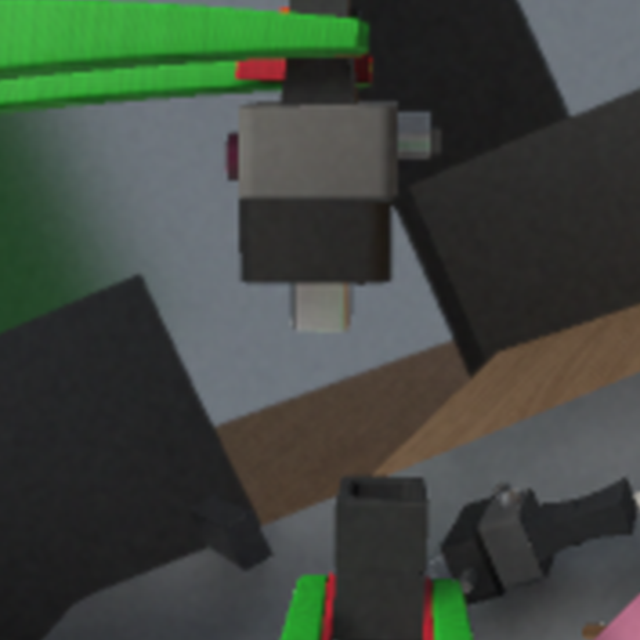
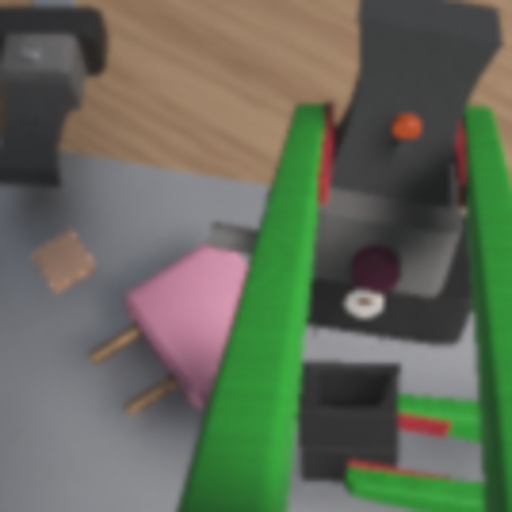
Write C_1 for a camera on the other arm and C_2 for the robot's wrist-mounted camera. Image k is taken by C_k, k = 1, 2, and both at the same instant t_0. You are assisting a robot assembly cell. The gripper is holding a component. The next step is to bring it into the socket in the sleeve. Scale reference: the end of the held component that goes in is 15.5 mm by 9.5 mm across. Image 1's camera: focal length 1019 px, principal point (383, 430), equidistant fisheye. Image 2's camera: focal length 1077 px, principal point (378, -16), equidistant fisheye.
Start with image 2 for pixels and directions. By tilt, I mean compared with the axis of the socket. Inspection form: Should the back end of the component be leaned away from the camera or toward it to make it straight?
The back end should be leaned 2° away from the camera.
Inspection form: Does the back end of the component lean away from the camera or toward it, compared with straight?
The back end leans 2° toward the camera.
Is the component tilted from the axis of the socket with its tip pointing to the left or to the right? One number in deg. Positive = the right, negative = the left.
-11
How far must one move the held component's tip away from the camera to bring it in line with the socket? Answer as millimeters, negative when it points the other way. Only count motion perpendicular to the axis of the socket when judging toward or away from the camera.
+10.9
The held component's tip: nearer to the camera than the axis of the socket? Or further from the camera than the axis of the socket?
Nearer
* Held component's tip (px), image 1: (322, 321)
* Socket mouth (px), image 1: (382, 488)
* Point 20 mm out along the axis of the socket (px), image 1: (386, 373)
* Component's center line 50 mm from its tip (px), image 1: (321, 21)
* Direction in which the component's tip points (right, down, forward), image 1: [-0.01, 0.94, 0.35]
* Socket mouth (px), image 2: (349, 386)
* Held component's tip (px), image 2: (347, 327)
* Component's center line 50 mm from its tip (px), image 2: (404, 111)
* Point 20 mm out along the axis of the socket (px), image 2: (348, 319)
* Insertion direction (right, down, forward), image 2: [-0.01, 0.90, 0.44]
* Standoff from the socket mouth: 28.4 mm
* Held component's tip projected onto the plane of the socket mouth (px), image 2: (349, 425)
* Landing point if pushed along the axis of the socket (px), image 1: (319, 486)
